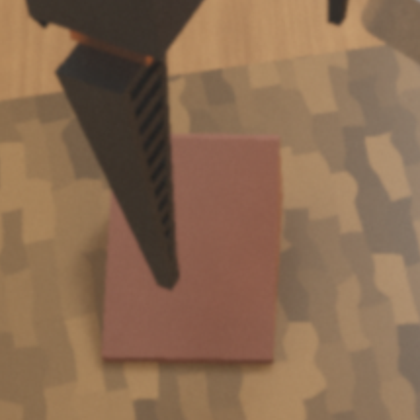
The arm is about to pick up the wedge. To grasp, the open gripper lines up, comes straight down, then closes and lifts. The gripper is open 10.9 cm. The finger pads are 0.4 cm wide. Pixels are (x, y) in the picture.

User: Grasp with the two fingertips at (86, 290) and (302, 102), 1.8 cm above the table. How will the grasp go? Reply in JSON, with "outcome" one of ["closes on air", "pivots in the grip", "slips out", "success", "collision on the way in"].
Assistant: {"outcome": "slips out"}
